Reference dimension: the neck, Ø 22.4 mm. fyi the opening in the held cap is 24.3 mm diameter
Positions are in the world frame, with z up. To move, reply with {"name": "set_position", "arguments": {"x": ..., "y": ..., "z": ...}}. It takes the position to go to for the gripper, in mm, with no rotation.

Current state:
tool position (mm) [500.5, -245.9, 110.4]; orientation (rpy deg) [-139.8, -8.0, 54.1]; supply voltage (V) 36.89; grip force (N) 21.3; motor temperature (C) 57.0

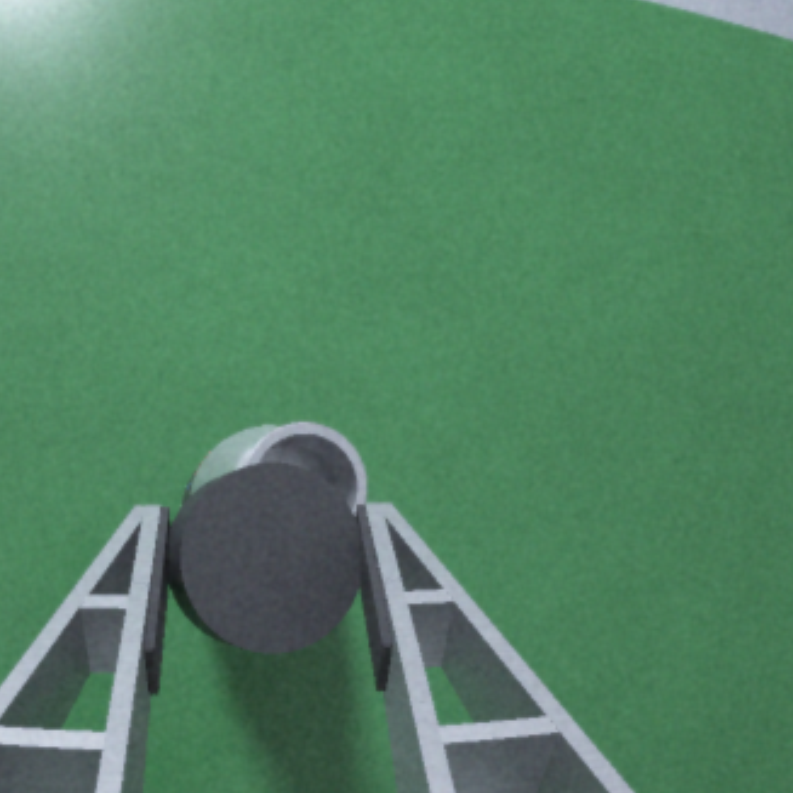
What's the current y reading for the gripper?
-245.9
